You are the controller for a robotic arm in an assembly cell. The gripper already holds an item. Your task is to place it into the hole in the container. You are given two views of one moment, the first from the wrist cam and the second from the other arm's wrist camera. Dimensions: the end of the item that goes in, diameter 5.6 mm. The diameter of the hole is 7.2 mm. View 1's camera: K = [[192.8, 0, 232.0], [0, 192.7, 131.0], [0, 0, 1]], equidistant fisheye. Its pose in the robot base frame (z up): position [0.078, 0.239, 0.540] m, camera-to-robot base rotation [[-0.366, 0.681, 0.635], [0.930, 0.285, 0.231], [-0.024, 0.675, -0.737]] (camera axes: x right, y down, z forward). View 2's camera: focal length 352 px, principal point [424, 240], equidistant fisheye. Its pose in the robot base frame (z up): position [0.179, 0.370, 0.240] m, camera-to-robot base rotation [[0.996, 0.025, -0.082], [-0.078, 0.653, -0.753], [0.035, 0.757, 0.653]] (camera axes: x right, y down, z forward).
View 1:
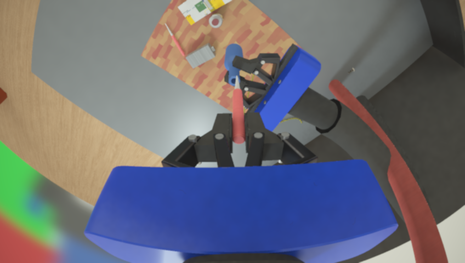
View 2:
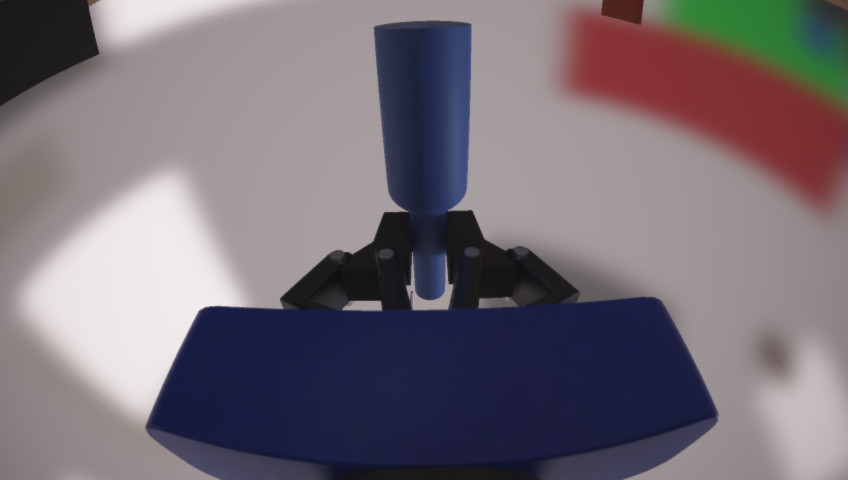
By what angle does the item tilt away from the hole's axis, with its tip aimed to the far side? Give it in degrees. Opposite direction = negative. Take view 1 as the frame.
+5
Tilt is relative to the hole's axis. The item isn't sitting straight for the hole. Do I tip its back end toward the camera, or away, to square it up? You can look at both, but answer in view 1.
Away
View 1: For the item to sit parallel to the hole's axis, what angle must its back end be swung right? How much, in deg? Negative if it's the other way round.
0
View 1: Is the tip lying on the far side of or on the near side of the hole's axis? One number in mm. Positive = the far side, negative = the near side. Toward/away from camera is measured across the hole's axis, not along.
-7.2
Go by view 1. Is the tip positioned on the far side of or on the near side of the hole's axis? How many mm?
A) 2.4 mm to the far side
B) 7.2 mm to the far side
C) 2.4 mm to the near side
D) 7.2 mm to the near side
D
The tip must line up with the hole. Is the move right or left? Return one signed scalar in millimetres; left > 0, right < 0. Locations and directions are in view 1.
+3.0
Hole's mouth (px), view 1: [234, 81]
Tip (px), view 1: [236, 76]
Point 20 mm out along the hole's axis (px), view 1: [234, 90]
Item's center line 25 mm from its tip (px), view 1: [237, 85]
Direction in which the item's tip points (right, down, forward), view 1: [0.01, -0.62, 0.79]
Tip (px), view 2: [411, 291]
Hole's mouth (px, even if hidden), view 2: [430, 289]
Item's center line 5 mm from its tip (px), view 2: [411, 299]
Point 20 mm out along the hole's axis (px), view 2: [430, 318]
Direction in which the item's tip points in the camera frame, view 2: [0.04, -0.74, -0.67]
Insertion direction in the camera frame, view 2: [-0.03, -0.77, -0.64]
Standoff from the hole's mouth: 2.1 mm
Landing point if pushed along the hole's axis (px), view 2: [411, 288]
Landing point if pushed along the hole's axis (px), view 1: [236, 75]
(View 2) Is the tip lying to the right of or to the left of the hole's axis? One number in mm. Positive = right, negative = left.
-7.7
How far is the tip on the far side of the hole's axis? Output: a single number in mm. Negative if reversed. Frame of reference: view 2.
+1.1
